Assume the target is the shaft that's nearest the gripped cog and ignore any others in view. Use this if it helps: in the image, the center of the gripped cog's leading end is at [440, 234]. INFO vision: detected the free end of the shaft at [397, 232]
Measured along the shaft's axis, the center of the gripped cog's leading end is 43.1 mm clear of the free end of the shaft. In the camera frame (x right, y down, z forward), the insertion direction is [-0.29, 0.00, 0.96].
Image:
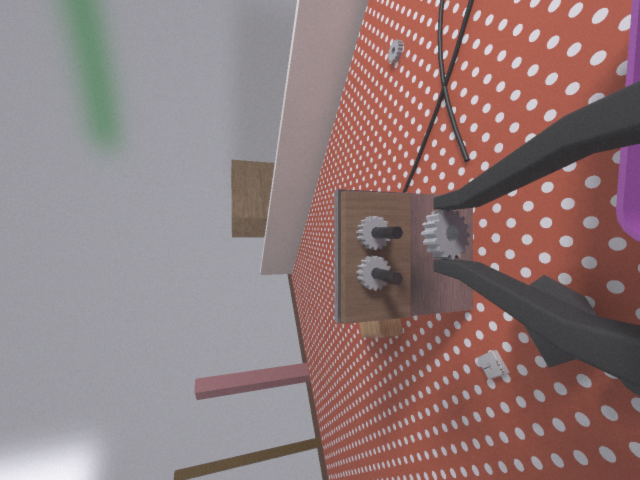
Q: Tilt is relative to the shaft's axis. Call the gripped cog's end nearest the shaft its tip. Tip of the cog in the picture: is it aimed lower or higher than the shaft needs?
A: lower
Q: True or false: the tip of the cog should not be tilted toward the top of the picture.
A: False
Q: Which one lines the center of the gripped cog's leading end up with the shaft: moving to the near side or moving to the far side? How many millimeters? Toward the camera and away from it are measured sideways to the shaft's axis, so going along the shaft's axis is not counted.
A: 0.7 mm to the far side
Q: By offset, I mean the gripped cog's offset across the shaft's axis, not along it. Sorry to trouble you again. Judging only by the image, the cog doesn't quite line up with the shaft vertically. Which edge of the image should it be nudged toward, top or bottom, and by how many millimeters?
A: Top, 1.6 mm
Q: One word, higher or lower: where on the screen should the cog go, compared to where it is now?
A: higher
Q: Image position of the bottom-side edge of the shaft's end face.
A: [397, 238]
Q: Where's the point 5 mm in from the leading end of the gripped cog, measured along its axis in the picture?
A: [447, 234]
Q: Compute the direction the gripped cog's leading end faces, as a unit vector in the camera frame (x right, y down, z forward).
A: [-0.40, 0.09, 0.91]
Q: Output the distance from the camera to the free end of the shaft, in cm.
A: 21.0 cm
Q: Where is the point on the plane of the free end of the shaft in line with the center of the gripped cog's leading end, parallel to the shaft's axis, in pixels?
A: [396, 234]
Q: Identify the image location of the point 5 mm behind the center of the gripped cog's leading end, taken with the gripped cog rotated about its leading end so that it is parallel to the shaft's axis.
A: [446, 234]
